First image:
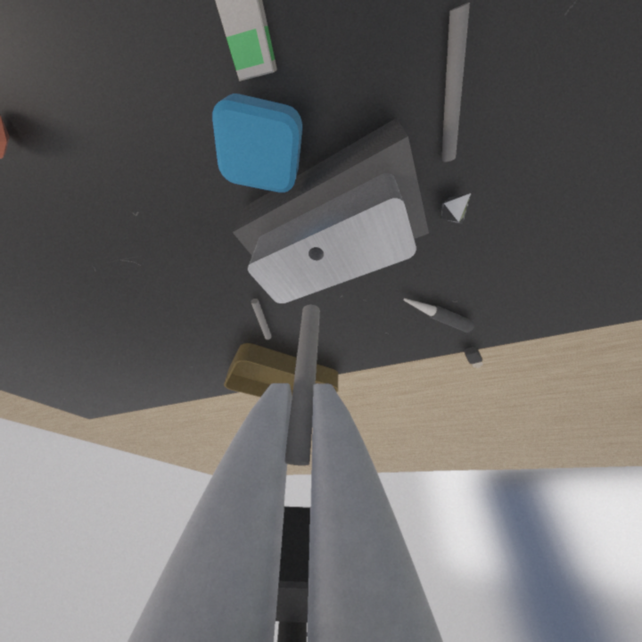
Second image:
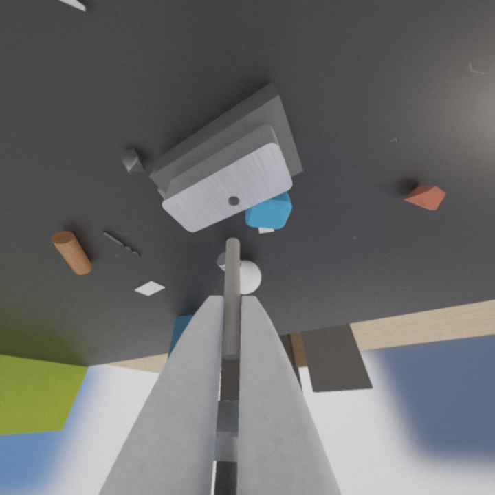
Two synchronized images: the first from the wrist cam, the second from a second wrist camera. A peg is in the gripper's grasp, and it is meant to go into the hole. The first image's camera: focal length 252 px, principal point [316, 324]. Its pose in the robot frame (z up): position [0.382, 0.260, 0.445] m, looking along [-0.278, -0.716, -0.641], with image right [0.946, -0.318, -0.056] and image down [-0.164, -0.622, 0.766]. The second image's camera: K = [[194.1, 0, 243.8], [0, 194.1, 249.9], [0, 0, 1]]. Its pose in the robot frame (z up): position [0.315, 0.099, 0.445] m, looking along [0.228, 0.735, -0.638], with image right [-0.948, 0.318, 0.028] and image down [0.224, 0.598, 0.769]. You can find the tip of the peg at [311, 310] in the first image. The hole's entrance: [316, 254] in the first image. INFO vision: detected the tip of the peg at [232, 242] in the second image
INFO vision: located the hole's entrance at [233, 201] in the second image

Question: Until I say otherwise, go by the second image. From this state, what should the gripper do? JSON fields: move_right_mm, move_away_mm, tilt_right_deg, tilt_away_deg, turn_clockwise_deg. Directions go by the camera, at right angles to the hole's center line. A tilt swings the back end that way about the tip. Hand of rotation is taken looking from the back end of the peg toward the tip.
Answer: {"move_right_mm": 0.3, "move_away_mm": 1.1, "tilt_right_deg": 0, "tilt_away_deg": 2, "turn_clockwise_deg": 0}
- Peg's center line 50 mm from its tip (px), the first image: [301, 420]
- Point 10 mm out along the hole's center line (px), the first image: [315, 264]
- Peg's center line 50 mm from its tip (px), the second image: [231, 324]
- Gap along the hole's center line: 43.1 mm
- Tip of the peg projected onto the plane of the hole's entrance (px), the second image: [233, 200]
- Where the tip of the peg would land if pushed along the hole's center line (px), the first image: [316, 255]
